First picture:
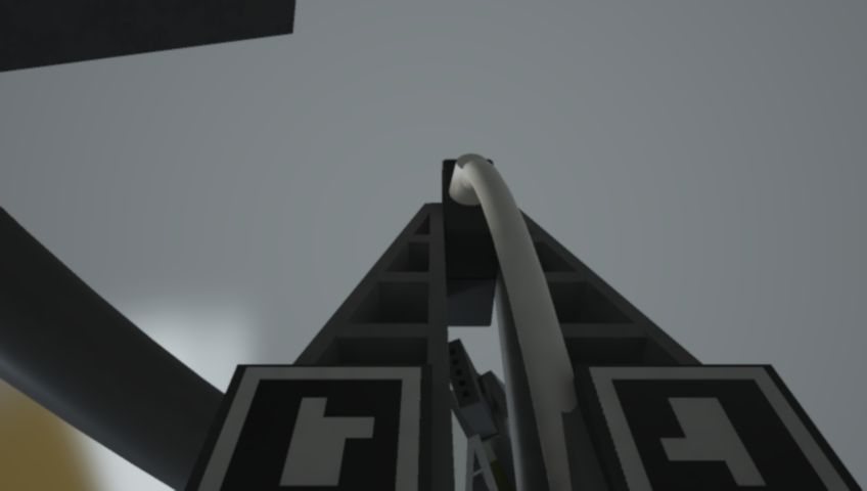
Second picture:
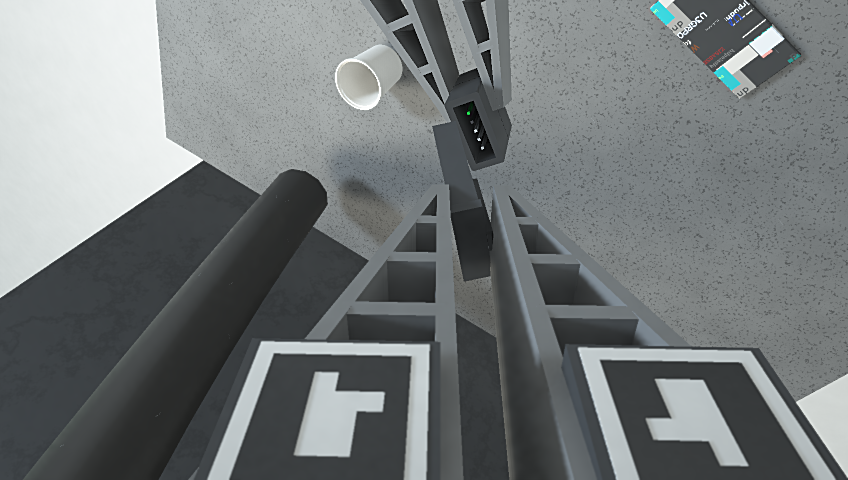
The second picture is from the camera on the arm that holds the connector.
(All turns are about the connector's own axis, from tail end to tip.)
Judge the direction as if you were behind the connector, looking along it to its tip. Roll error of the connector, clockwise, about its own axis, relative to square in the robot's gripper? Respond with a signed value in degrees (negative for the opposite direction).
-11
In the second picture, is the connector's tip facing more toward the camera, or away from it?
Away
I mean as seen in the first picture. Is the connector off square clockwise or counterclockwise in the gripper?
Clockwise
